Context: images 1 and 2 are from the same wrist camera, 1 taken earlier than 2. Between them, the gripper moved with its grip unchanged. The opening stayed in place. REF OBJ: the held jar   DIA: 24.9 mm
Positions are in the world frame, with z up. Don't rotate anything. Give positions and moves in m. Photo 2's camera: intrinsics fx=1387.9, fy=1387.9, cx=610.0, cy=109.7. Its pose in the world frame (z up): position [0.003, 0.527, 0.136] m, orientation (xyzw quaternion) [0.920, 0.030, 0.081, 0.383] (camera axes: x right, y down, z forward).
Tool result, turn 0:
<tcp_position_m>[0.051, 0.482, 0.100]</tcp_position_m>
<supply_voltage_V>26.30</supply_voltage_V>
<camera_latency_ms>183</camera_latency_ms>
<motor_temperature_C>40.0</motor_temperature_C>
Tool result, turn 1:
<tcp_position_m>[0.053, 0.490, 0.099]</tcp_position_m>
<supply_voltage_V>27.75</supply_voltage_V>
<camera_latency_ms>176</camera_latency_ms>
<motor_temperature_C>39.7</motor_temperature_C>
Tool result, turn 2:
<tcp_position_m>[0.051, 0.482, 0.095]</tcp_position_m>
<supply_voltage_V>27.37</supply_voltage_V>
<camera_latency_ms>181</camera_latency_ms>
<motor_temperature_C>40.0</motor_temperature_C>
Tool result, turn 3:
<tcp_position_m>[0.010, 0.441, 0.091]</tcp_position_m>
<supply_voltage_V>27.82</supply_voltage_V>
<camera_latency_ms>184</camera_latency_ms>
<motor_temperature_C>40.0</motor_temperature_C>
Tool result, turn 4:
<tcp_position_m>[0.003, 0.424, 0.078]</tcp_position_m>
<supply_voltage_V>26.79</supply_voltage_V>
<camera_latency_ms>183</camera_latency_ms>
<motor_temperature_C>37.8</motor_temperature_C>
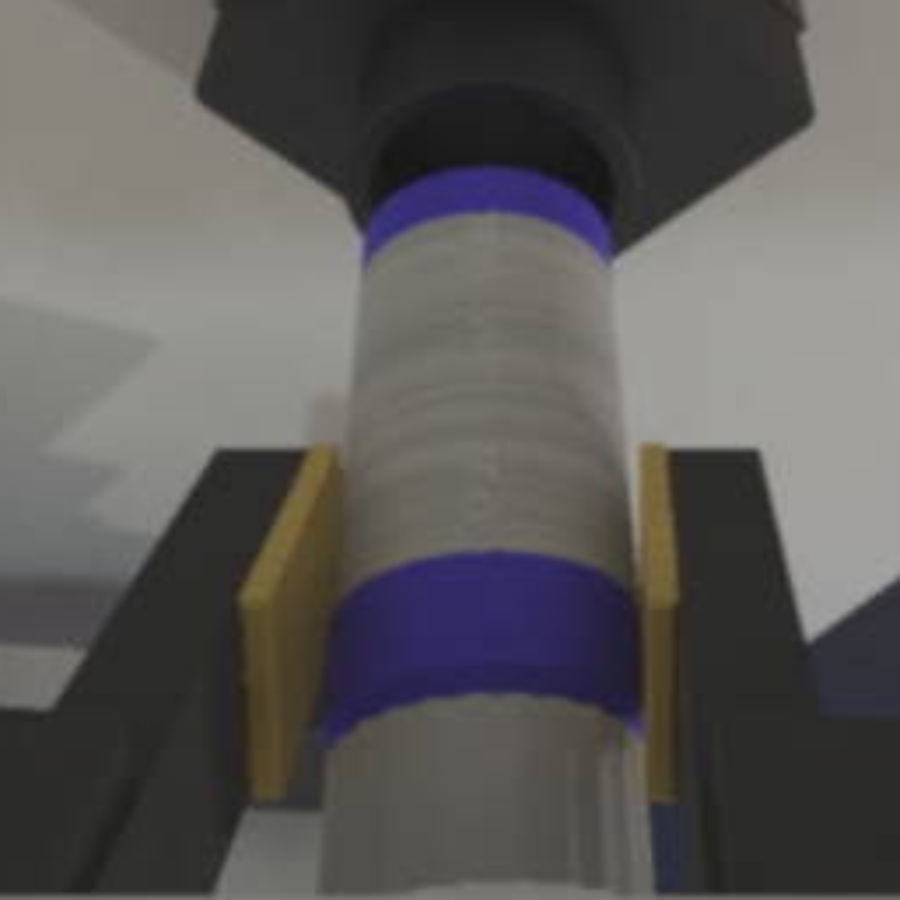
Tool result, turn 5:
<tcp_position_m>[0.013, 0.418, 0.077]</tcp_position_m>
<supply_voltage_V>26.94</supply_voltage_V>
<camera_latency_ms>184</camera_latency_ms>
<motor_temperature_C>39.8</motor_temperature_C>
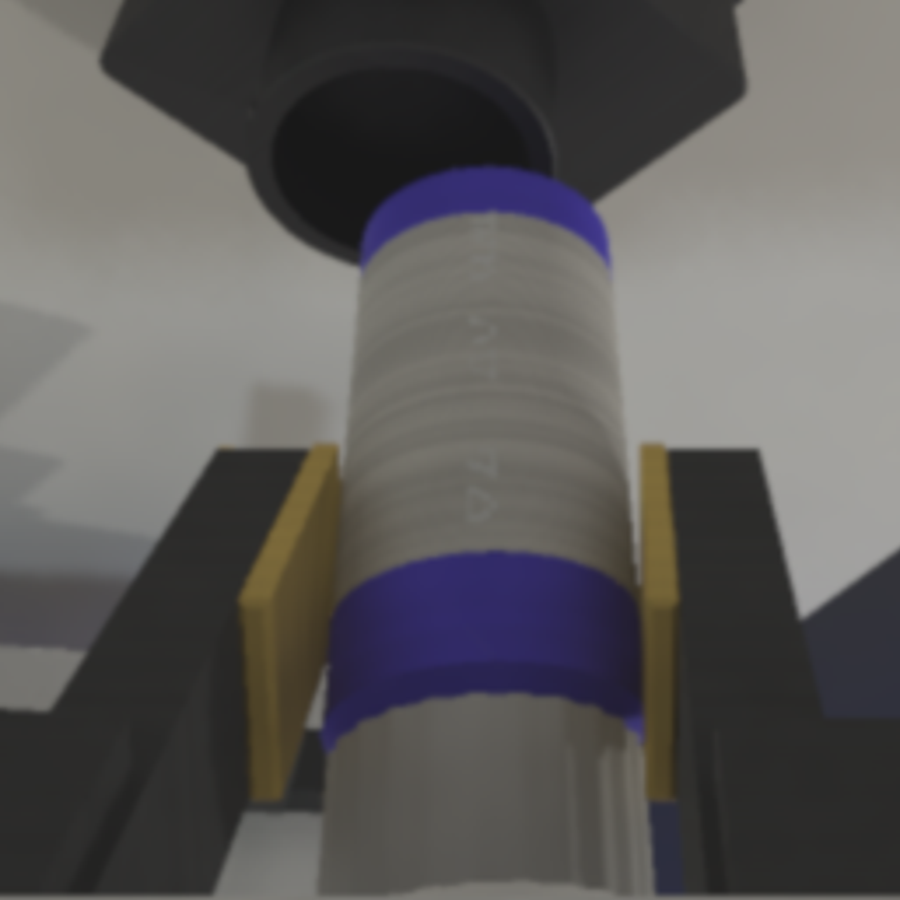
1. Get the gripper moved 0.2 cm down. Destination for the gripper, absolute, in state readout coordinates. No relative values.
[0.013, 0.418, 0.075]
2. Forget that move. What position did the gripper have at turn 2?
[0.051, 0.482, 0.095]
